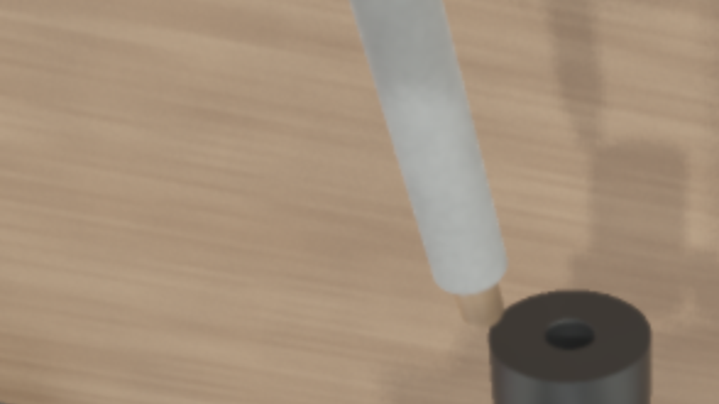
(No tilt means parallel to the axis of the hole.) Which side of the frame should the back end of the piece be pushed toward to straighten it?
Right
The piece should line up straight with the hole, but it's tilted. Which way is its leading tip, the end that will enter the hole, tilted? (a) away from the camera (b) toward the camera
a
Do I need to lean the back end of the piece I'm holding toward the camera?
No.
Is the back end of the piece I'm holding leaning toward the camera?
Yes.
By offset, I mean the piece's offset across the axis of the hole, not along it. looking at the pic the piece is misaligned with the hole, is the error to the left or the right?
to the left
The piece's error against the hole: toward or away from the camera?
Toward
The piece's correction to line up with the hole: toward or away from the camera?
Away
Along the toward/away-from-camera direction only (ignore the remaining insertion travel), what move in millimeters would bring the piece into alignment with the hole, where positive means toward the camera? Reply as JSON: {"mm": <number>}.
{"mm": -1.0}
